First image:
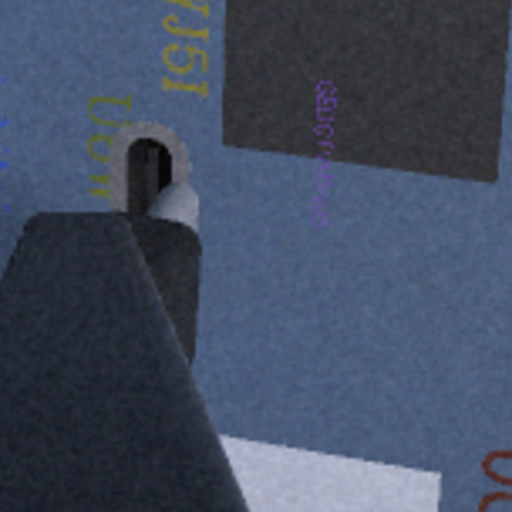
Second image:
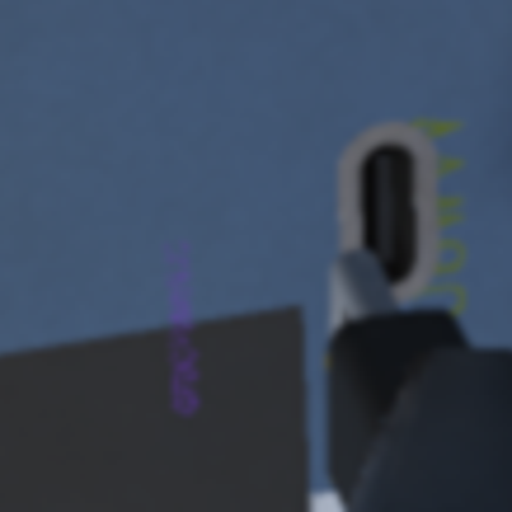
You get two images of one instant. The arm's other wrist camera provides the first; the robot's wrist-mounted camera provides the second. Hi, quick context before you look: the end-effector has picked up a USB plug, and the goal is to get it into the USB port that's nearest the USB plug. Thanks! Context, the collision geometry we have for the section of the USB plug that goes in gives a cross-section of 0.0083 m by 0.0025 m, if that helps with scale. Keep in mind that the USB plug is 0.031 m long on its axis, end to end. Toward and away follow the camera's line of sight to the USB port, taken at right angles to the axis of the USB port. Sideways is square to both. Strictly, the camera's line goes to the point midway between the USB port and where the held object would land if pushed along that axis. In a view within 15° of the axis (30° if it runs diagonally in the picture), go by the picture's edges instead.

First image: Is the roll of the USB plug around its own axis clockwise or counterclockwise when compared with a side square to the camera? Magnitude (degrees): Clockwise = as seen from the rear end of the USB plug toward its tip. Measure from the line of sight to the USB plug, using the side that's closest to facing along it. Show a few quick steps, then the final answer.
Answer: Across its tip, its midline runs from (159, 237) to (197, 243)
Square to the camera, that would run from (161, 229) to (194, 251)
So it's rolled about 26° counterclockwise
So: counterclockwise, 26°
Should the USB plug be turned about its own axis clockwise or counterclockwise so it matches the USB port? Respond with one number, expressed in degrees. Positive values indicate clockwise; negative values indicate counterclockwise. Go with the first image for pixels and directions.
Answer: -1
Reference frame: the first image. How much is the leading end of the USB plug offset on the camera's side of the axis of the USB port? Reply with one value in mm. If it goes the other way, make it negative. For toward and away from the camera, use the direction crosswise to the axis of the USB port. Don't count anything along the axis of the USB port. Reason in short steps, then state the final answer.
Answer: The first image: tip at (178, 240), USB port at (149, 197)
The second image: tip at (352, 313), USB port at (388, 215)
Let g be the gap along the axis, d the offset away from the first image's camera, and s the offset to the right in the first image
s ≈ 3.0 mm
In the first image it looks 1.4 mm out along the axis: 0.54 g + 0.84 d - 0.01 s = 1.4
In the second image it looks 3.5 mm out along the axis: 0.55 g - 0.54 d - 0.65 s = 3.5
Solving: g = 7.1 mm, d = -2.9 mm
So: 2.9
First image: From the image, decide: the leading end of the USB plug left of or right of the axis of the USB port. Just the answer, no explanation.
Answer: right
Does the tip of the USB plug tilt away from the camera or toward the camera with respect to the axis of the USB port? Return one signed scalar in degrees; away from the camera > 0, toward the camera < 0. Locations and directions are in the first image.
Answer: 3
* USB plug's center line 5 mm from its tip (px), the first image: (156, 274)
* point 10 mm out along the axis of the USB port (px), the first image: (104, 270)
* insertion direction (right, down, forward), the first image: [0.29, -0.42, 0.86]
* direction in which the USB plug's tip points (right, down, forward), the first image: [0.29, -0.36, 0.88]
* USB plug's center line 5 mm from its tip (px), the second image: (378, 368)
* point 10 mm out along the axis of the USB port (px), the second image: (441, 307)
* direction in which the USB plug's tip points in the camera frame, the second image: [-0.31, -0.53, 0.79]
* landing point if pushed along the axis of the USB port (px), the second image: (317, 247)
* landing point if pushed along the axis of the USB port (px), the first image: (207, 189)
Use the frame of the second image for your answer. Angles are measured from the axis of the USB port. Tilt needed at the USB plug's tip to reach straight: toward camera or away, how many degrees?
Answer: Away, 4°
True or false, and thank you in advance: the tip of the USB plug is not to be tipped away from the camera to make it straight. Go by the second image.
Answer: False
